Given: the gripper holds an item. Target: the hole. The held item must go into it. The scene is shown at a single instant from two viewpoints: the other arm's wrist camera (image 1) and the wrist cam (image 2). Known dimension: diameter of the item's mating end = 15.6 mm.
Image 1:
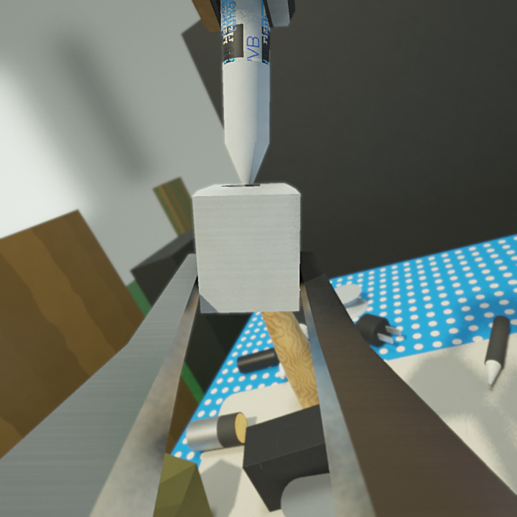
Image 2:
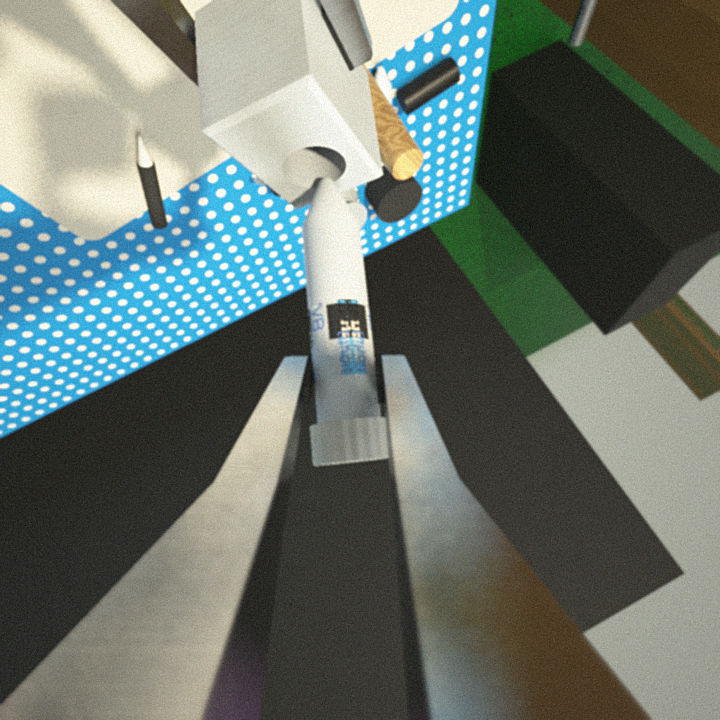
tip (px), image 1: (247, 184)
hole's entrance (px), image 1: (245, 185)
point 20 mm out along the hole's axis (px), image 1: (243, 122)
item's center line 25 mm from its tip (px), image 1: (246, 109)
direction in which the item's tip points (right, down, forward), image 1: [0.00, 0.96, 0.27]
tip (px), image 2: (326, 182)
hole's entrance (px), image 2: (314, 168)
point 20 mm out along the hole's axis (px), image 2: (322, 236)
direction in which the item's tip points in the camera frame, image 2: [-0.10, -0.97, 0.22]
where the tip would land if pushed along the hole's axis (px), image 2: (326, 181)
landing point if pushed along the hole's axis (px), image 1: (247, 184)

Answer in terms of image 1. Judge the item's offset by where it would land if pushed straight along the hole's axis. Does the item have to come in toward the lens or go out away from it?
in

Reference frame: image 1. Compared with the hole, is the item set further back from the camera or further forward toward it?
Further back
